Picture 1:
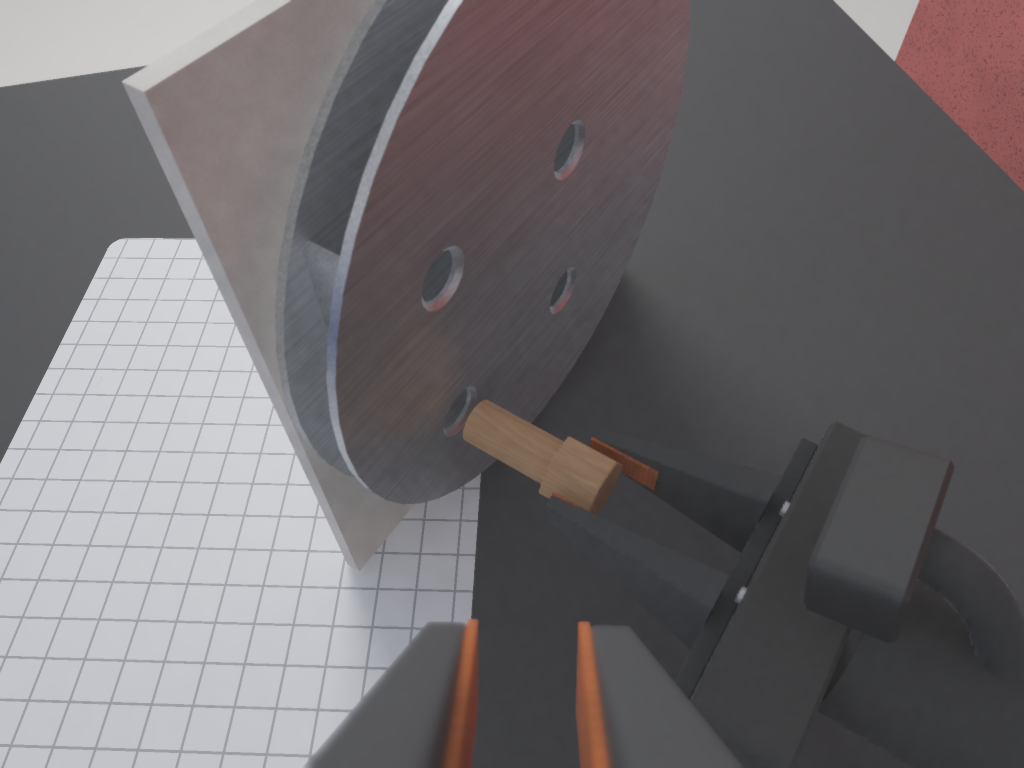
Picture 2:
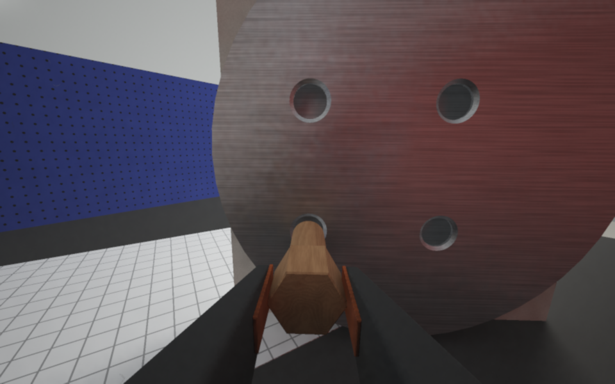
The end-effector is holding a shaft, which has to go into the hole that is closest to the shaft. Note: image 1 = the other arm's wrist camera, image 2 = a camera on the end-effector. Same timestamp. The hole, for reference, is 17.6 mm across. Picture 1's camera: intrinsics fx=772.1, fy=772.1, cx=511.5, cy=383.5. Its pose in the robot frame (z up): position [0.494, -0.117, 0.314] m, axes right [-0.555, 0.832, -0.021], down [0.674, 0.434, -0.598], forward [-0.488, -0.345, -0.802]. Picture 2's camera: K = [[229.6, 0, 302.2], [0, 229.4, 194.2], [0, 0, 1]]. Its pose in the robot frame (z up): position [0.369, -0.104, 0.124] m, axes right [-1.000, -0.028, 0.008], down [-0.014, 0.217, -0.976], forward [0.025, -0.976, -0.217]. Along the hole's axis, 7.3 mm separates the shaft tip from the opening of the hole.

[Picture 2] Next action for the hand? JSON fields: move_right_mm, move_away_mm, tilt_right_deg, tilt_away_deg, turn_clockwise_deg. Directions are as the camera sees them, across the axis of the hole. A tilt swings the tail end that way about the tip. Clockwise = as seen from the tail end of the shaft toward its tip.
{"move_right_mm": 0.0, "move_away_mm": 0.1, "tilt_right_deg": 0, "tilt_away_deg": 0, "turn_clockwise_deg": 0}
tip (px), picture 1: [476, 420]
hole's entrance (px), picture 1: [460, 411]
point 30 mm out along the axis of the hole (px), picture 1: [527, 448]
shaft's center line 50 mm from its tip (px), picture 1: [591, 484]
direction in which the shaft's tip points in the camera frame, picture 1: [-0.83, -0.44, 0.35]
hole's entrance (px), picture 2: [308, 231]
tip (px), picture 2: [308, 235]
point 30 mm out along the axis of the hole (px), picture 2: [308, 255]
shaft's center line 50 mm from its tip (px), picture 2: [307, 294]
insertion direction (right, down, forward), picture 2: [0.03, -0.22, 0.98]
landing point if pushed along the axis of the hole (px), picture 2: [308, 231]
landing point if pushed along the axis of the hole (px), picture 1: [460, 411]
